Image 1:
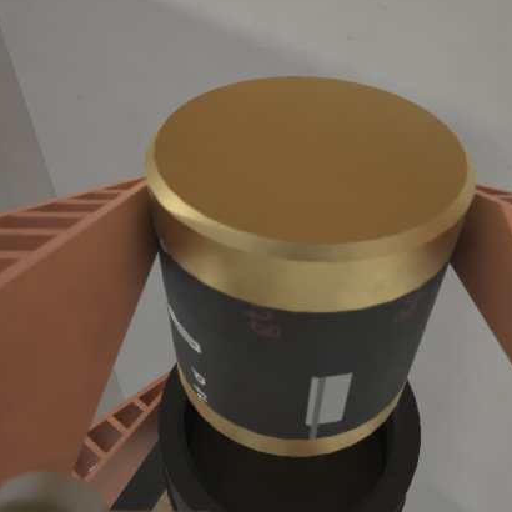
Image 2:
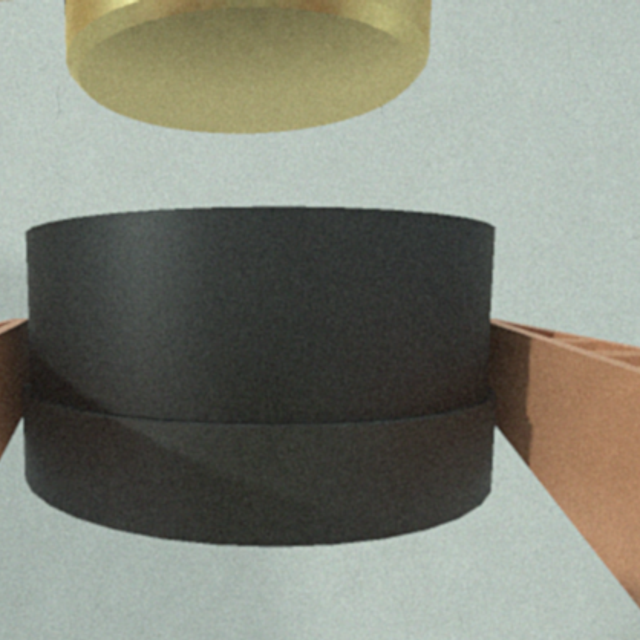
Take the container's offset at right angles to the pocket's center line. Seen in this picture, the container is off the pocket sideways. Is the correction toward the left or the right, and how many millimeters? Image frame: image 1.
Toward the right, 0.7 mm
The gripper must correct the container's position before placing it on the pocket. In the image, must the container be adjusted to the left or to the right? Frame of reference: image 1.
To the right
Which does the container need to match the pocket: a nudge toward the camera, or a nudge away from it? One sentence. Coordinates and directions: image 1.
It needs a nudge toward the camera.
